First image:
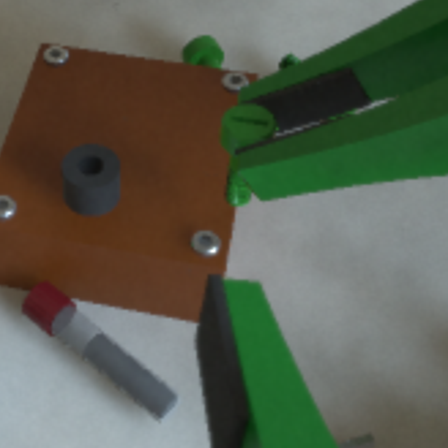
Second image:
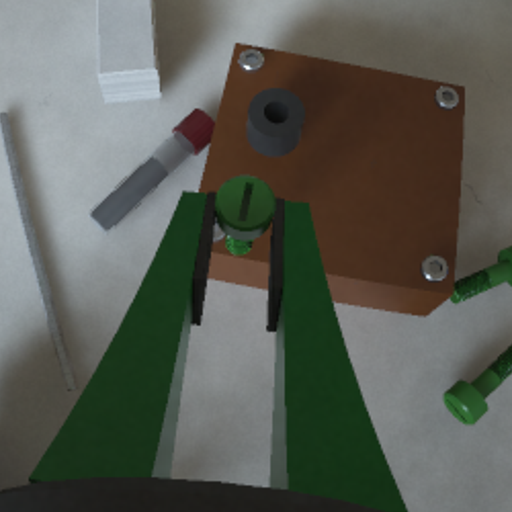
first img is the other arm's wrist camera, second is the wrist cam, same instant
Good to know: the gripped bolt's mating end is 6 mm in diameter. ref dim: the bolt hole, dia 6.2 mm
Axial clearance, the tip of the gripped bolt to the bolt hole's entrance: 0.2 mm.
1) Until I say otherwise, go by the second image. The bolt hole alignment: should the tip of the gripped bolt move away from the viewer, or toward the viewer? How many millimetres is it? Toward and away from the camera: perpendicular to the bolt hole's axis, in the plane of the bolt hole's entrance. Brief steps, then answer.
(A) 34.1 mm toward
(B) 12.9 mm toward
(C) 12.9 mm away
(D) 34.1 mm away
The second image: bottom at (238, 243), bolt hole at (276, 112)
The first image: bottom at (237, 197), bolt hole at (91, 165)
Let g be the gap along the axis, d the offset away from the second image's camera, and s the offset to the right in the second image
s ≈ -4.7 mm
In the second image it looks -29.5 mm out along the axis: 0.49 g + 0.87 d + 0.02 s = -29.5
In the first image it looks -7.3 mm out along the axis: 0.65 g + 0.12 d + 0.75 s = -7.3
Solving: g = 0.5 mm, d = -34.1 mm
Final answer: D

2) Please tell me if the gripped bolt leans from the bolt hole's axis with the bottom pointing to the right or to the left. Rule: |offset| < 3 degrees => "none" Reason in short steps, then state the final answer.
Bottom at (238, 243)
20 mm back along its center line: (244, 210)
If it were straight, that would be at (241, 210)
The difference has a component of 2.7 px to the right
At about 5.2 px/mm, that's 2.7 / 5.2 = 0.5 mm
Its back end leans asin(0.5 / 20) = 1° that way, so its bottom points to the left
Final answer: none

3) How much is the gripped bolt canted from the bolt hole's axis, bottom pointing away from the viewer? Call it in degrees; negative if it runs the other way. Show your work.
If it were straight, the gripped bolt would be seen about 19° from end-on
It's seen about 19° from end-on
Its back end leans 19 - 19 = 0°
Final answer: 0
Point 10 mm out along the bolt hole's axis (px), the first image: (90, 136)
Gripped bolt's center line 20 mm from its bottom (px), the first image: (247, 136)
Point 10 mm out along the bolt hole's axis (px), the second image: (280, 90)
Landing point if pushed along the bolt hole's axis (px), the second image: (238, 243)
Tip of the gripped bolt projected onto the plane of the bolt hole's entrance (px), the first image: (237, 198)
